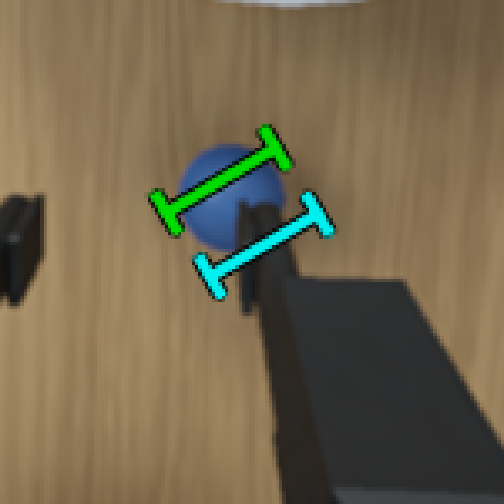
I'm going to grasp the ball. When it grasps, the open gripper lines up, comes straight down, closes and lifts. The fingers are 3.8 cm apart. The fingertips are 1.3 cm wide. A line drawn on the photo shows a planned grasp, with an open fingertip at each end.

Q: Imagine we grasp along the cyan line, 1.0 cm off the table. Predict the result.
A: A finger catches its edge, and pushes it aside.
